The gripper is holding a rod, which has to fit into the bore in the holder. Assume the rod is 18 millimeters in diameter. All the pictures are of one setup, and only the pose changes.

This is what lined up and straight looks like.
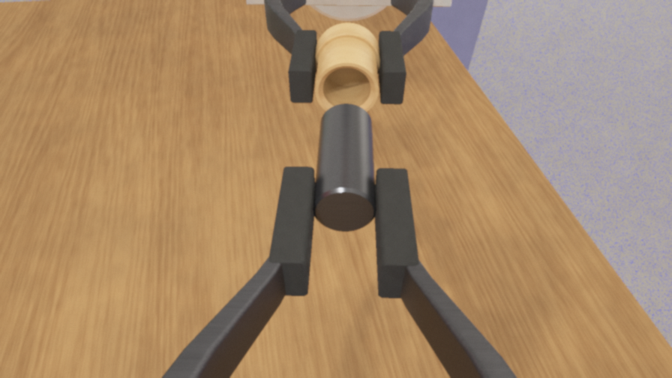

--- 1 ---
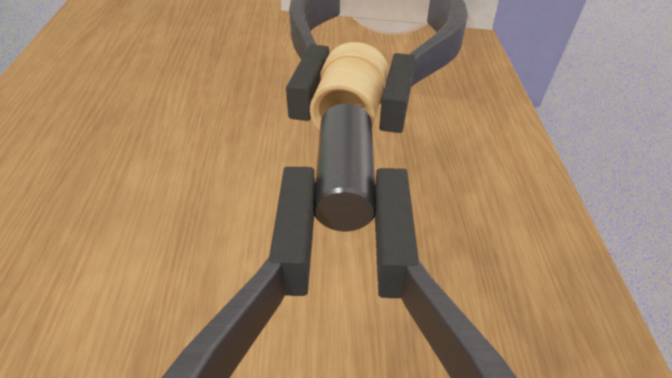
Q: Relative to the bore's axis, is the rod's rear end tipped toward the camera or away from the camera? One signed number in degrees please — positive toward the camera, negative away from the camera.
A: 3

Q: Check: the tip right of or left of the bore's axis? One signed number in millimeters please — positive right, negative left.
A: 2.5

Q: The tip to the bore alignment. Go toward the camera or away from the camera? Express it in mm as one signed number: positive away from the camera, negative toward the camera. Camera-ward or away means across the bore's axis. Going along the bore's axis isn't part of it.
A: 3.0

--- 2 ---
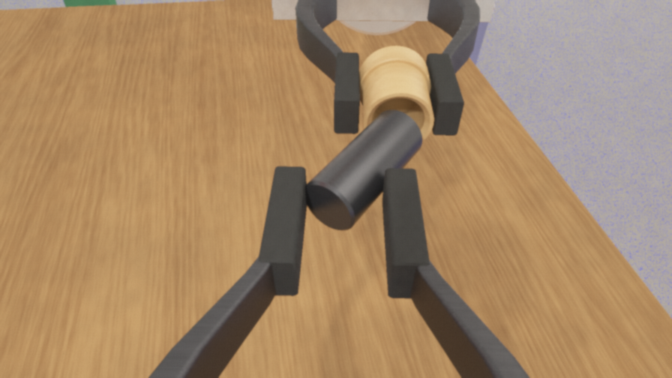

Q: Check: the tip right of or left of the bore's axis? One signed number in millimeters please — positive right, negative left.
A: 0.0

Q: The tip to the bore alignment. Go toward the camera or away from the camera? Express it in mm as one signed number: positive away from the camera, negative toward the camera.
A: -0.1

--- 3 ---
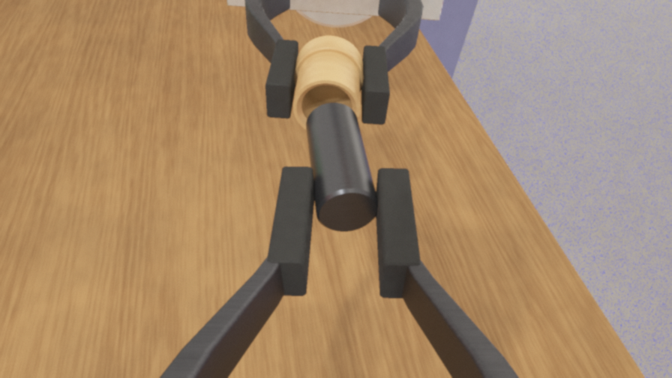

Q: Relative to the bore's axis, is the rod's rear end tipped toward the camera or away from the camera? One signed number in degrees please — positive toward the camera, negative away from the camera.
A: 0

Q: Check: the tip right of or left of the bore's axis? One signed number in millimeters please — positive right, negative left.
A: 2.1

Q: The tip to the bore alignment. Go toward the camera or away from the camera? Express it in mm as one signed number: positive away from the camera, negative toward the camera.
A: 0.4

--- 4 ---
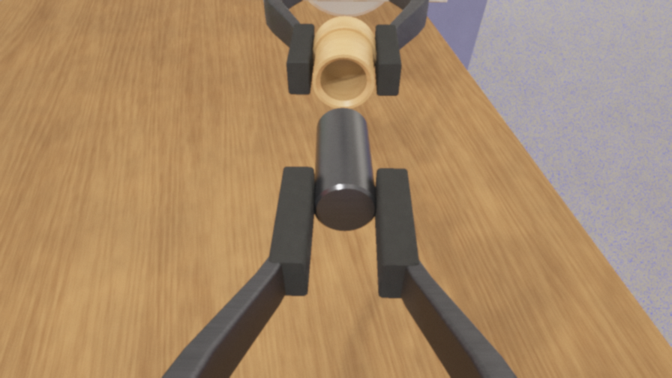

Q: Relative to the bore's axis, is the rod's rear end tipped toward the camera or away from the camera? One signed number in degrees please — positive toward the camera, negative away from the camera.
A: 4

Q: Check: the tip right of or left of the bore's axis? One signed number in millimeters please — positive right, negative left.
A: 0.0

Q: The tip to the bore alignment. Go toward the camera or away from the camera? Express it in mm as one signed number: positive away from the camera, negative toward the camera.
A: -2.3

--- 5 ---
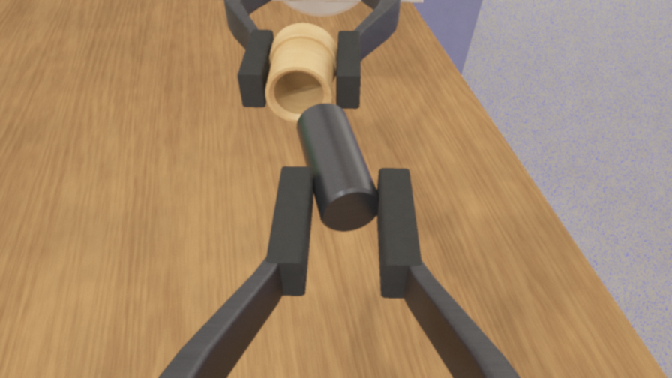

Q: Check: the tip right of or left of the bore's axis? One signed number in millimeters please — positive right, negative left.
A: 9.2

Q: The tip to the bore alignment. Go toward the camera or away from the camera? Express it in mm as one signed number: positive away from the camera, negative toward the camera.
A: -0.6

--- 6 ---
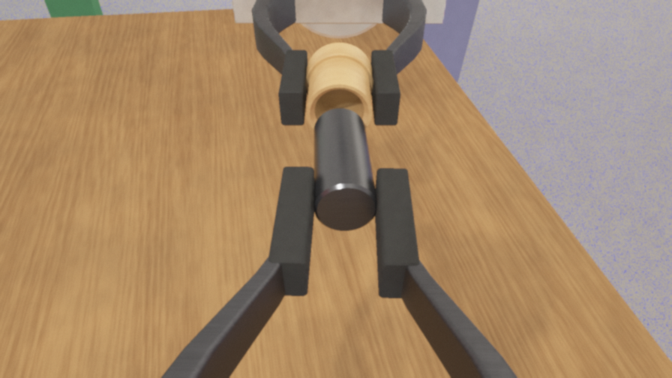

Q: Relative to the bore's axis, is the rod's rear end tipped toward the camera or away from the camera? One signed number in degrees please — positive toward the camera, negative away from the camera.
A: 3

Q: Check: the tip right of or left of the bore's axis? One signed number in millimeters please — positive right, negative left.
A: 0.0

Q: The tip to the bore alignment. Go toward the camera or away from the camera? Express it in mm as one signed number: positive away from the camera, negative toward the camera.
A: -0.1

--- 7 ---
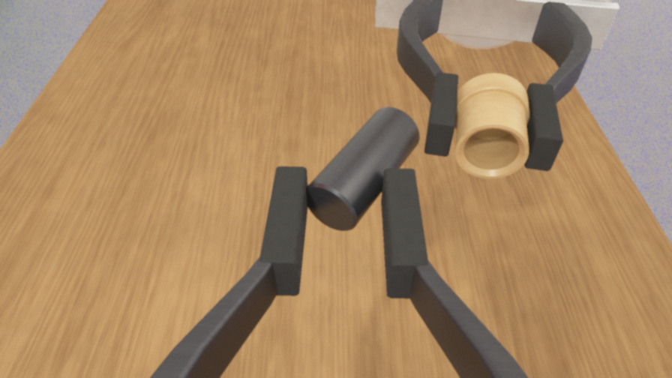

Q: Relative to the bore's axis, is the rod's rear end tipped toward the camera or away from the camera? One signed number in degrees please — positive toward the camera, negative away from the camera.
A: 0

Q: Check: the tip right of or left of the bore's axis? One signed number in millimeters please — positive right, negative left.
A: -32.3

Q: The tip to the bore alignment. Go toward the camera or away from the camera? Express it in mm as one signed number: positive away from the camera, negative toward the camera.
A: 11.1
